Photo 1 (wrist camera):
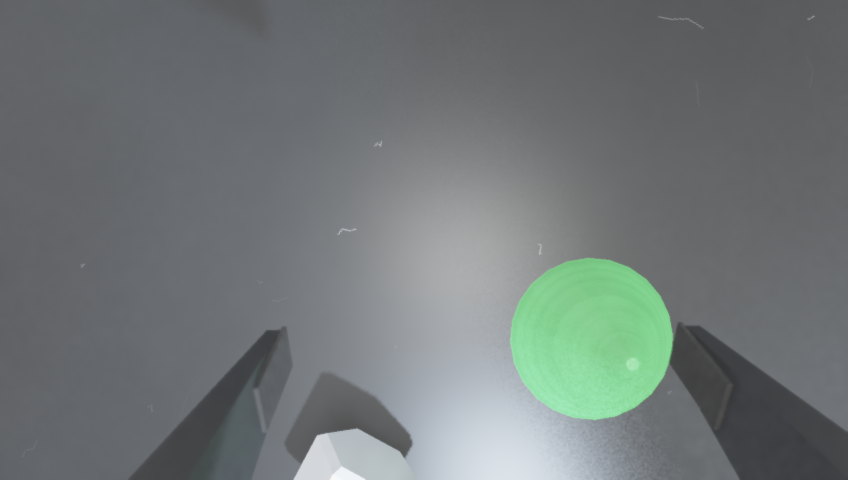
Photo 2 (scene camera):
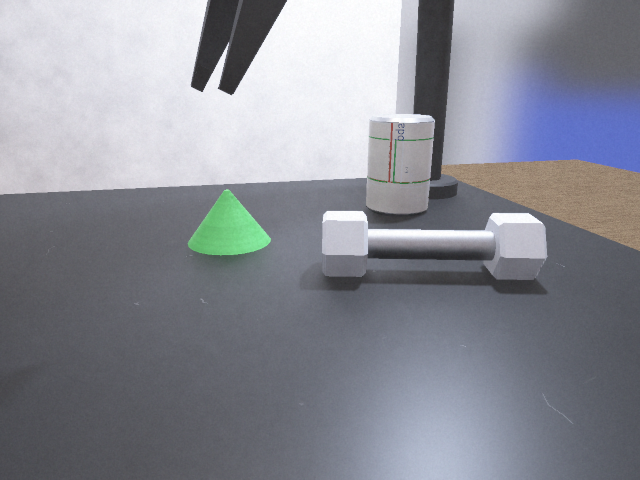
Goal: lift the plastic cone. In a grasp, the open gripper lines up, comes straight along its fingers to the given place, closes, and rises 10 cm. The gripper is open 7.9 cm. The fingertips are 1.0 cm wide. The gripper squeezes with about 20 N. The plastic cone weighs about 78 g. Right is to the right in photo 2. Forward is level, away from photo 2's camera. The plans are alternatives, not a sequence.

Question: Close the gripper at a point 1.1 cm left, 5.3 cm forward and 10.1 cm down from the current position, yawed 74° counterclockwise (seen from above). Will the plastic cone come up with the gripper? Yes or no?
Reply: No

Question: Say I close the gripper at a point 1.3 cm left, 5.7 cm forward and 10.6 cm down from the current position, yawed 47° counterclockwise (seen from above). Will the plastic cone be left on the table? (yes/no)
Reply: yes

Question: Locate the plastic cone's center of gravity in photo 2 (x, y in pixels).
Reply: [229, 227]

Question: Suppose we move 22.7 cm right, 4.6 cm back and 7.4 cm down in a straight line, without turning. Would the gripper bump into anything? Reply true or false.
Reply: false
